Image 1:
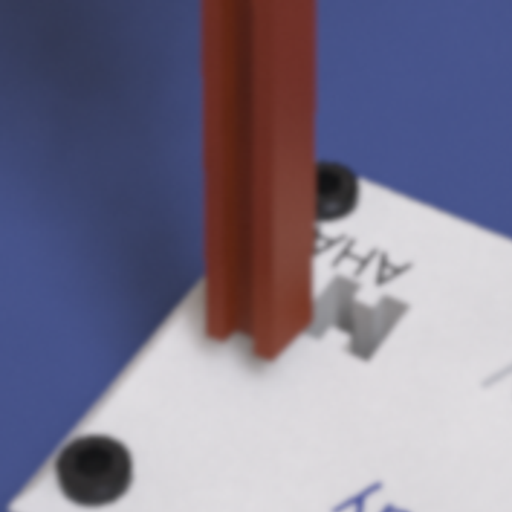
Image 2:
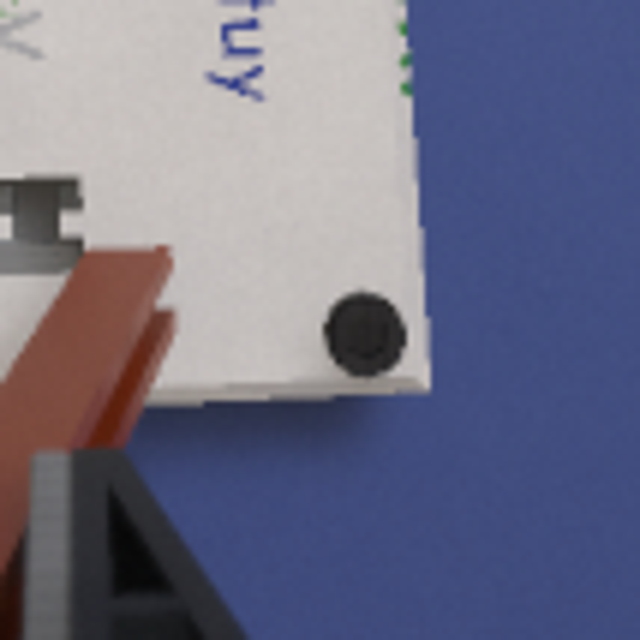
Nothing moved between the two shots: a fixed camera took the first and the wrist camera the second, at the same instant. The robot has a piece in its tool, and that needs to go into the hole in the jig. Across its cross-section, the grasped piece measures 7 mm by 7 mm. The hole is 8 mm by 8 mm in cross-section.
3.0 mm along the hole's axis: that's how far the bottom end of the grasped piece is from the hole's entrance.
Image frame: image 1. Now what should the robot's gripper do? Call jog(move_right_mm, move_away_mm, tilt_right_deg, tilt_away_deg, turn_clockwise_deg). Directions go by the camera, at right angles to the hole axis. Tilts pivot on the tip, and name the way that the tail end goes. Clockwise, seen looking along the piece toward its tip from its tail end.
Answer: jog(8.4, 3.9, -2, -11, 0)
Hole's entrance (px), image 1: (352, 316)
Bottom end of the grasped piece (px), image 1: (260, 329)
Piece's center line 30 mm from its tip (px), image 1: (259, 43)
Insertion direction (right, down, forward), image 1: [0.05, 0.77, 0.63]
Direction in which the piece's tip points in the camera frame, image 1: [0.02, 0.88, 0.48]
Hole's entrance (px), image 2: (36, 226)
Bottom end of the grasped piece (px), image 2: (132, 289)
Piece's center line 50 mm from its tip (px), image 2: (13, 508)
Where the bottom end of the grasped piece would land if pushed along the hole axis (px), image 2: (131, 282)
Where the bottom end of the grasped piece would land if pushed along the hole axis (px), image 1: (261, 351)
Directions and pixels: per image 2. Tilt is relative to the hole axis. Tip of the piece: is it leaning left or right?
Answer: Right.
